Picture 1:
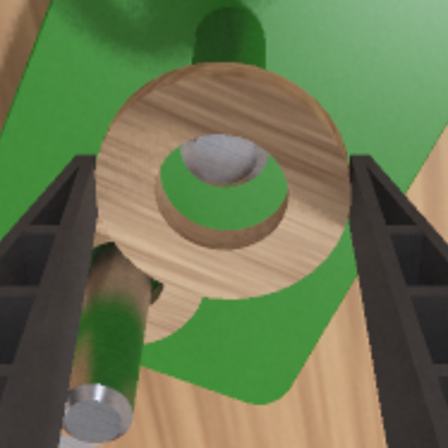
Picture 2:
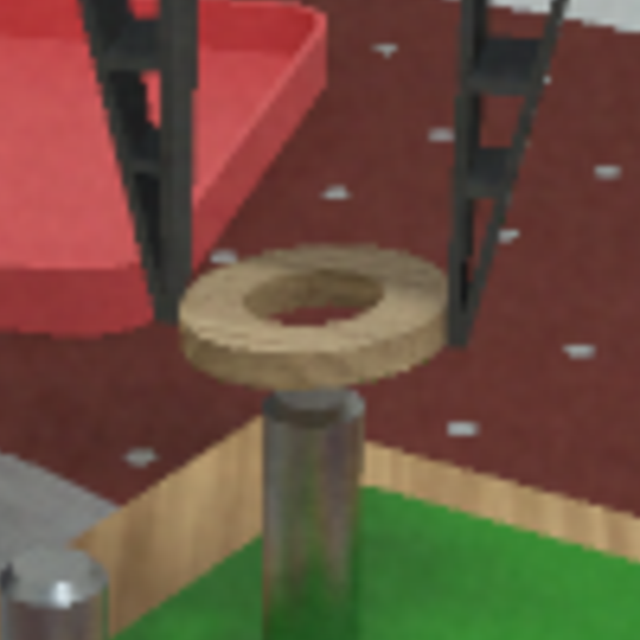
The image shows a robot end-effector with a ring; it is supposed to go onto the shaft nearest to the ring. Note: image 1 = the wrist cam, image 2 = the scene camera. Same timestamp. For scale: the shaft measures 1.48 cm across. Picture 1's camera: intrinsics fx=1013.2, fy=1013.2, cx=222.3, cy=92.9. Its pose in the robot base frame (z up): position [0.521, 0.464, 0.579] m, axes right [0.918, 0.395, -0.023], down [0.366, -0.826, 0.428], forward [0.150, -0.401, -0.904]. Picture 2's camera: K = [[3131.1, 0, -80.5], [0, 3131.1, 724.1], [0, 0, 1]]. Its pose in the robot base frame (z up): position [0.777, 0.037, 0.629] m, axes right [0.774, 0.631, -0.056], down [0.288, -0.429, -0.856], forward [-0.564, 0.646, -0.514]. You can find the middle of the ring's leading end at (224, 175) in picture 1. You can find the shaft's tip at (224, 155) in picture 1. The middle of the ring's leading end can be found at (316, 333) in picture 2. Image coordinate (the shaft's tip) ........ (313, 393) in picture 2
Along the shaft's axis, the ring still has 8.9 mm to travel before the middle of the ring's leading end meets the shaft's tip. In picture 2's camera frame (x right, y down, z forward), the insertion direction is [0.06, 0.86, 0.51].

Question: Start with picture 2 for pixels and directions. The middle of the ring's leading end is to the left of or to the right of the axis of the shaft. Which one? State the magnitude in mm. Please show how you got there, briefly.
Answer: Leading end at (316, 333), shaft at (313, 393)
Gap along the axis ≈ 8.9 mm
Pushed straight on, it lands at (315, 389)
Its miss has a component of 2.3 px to the right
Scale that way ≈ 6.9 px/mm
Offset = 2.3 / 6.9 = 0.3 mm
Answer: right, 0.3 mm

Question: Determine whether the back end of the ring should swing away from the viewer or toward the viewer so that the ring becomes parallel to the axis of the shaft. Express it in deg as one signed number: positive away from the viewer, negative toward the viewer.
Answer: 0

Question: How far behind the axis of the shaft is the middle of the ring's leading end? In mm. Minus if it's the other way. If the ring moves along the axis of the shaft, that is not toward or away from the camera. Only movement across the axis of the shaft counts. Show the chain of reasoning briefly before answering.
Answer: Picture 2: leading end at (316, 333), shaft at (313, 393)
Picture 1: leading end at (224, 175), shaft at (224, 155)
Let g be the gap along the axis, d the offset away from picture 2's camera, and s the offset to the right in picture 2
s ≈ 0.3 mm
In picture 2 it looks 8.6 mm out along the axis: 0.91 g + 0.42 d = 8.6
In picture 1 it looks 3.2 mm out along the axis: 0.48 g - 0.86 d - 0.18 s = 3.2
Solving: g = 8.9 mm, d = 1.2 mm
Answer: +1.2

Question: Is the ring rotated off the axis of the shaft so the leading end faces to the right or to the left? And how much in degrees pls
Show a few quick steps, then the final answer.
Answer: Leading end at (316, 333)
10 mm back along its center line: (312, 269)
If it were straight, that would be at (316, 269)
The difference has a component of 4.5 px to the left
At about 7.04 px/mm, that's 4.5 / 7.04 = 0.6 mm
Its back end leans asin(0.6 / 10) = 3° that way, so its leading end points to the right
Answer: right, 3 deg
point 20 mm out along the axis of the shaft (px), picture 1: (222, 220)
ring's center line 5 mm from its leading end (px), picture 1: (221, 191)
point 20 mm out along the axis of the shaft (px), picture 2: (314, 265)
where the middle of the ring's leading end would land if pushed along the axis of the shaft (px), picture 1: (225, 148)
